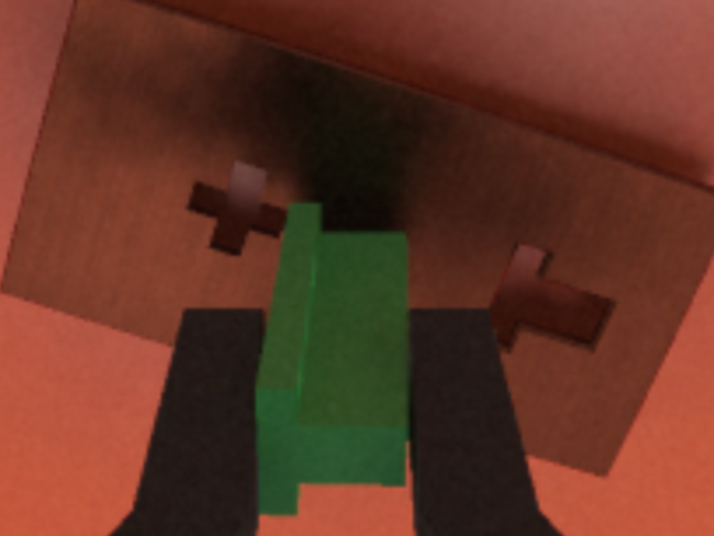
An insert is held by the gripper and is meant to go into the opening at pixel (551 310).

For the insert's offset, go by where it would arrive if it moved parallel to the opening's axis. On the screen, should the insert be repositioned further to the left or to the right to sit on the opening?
It should be repositioned further to the right.
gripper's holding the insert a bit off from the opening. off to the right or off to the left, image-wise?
to the left
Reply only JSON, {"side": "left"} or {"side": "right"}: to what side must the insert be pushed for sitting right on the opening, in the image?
{"side": "right"}
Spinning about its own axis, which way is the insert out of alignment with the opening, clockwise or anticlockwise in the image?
It's out anticlockwise.
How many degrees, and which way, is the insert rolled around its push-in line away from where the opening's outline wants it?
18° counterclockwise.
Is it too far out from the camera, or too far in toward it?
Too far in toward the camera, 11.8 mm.
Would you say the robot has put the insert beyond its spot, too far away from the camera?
No
